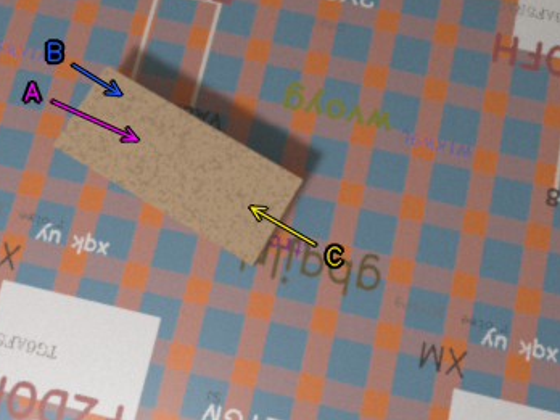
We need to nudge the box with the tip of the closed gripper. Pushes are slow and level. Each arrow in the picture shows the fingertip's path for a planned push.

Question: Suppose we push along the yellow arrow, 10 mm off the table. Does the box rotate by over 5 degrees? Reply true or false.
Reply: false
